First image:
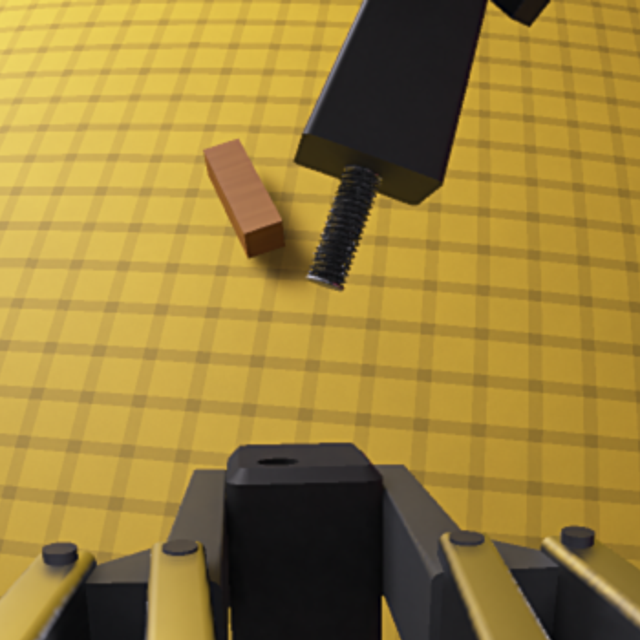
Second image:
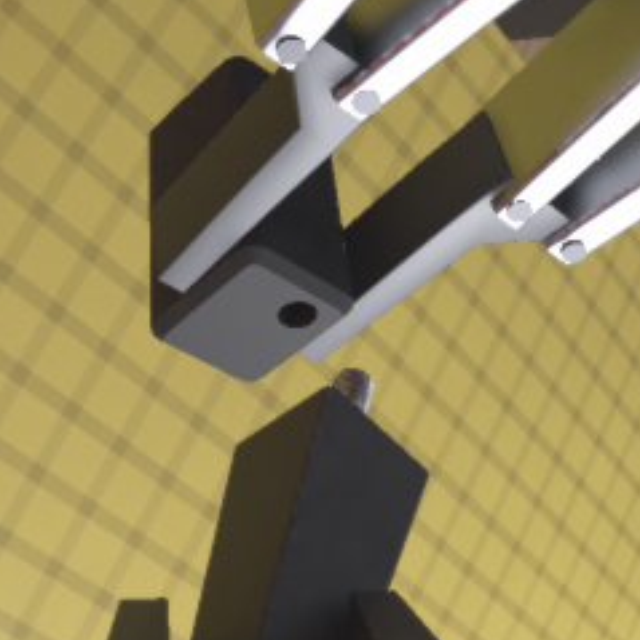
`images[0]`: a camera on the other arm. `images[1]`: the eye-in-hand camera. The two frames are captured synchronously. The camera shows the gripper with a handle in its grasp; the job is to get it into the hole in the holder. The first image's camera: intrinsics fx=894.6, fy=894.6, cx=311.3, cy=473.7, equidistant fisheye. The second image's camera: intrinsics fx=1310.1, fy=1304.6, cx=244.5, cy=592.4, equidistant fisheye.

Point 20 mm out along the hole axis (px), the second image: (307, 406)

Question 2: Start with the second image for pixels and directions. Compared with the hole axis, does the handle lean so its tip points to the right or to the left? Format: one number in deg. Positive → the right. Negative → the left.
15.5
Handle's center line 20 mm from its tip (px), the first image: (368, 158)
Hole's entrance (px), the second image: (297, 315)

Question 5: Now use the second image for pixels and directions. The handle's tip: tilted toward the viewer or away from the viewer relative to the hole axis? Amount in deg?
12.9° away

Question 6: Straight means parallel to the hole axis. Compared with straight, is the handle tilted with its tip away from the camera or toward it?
It's tilted with its tip away from the camera.
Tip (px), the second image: (354, 381)
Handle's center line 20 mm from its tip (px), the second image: (327, 472)
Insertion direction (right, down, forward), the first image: [0.01, 0.98, 0.19]
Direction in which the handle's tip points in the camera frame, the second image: [0.24, -0.74, 0.63]

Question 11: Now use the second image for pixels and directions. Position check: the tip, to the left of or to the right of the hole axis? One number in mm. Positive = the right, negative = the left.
7.7

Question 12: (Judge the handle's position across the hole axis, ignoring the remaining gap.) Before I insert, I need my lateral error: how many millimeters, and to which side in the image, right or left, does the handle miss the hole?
7.7 mm, right
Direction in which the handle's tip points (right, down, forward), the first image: [-0.32, 0.94, 0.10]
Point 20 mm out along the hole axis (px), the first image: (276, 339)
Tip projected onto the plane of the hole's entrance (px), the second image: (335, 246)
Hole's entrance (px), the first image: (278, 461)
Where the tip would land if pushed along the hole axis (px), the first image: (326, 479)
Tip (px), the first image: (324, 285)

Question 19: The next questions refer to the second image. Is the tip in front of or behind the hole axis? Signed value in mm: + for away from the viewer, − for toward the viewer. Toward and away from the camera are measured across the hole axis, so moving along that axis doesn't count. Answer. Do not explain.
-15.7

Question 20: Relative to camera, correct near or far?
Far
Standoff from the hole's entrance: 28.4 mm
